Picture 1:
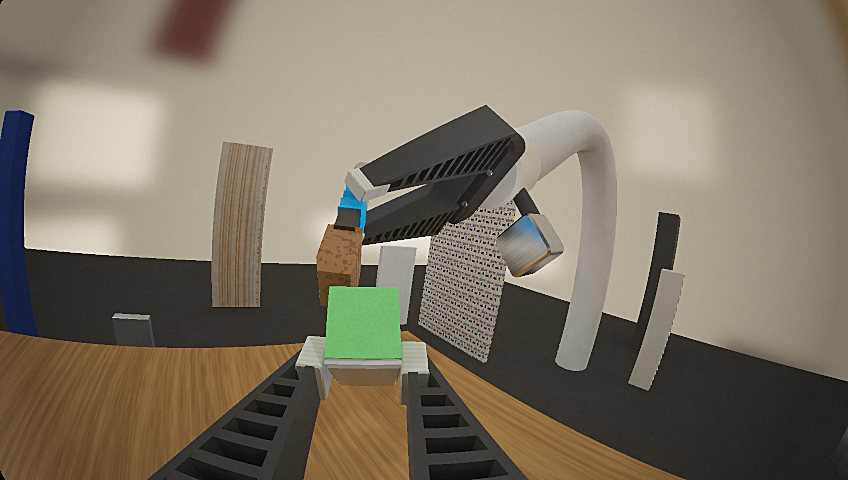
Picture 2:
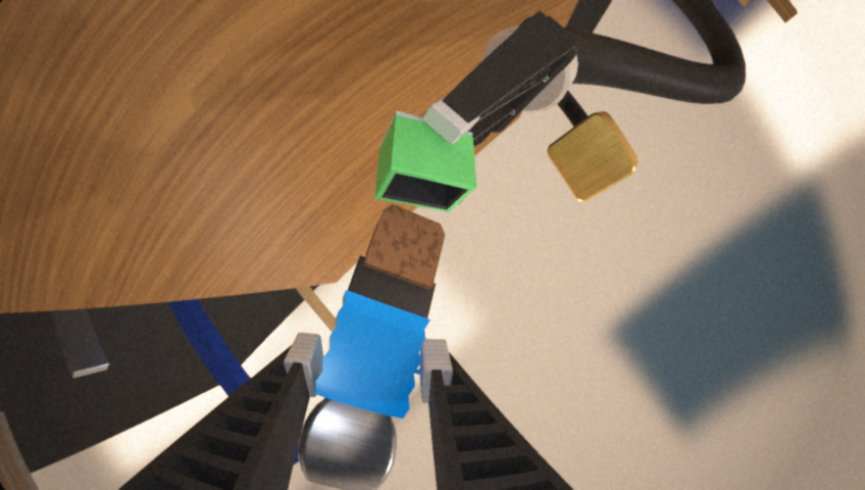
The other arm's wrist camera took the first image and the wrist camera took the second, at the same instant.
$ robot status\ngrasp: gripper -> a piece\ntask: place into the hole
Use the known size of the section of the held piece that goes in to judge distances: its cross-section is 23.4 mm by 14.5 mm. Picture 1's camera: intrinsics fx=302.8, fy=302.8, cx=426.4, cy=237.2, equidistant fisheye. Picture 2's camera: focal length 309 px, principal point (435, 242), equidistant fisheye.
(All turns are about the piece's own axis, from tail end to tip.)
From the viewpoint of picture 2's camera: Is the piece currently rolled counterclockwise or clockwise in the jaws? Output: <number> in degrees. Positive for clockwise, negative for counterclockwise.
+15.7
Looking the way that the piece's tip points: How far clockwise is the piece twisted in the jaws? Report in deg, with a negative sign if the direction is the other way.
+15.7
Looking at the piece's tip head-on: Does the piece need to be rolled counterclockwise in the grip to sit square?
no
